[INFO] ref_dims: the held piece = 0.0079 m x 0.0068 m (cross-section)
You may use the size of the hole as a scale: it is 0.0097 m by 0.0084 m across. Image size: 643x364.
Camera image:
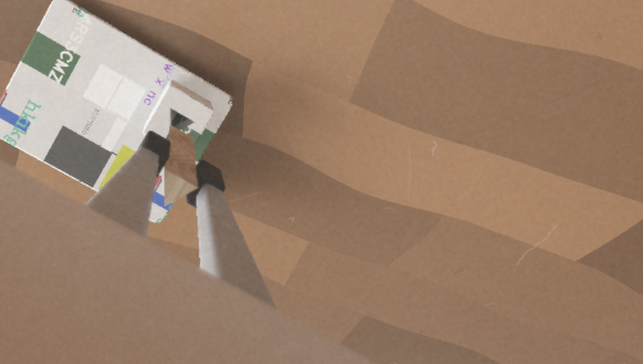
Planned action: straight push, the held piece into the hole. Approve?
Yes. It's lined up and straight, so push it straight in.
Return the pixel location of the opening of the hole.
(178, 122)
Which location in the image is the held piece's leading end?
(177, 138)
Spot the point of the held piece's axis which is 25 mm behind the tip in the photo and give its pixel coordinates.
(177, 155)
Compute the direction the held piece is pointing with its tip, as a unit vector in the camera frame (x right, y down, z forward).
[-0.04, -0.22, 0.98]
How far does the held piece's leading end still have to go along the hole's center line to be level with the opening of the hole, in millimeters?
Can't tell exactly from nearly end-on: roughly 17 to 40 mm. A side view would settle it.
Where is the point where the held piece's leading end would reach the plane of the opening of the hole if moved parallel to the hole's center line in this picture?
(178, 121)
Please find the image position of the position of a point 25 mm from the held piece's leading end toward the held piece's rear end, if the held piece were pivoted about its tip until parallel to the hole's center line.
(177, 155)
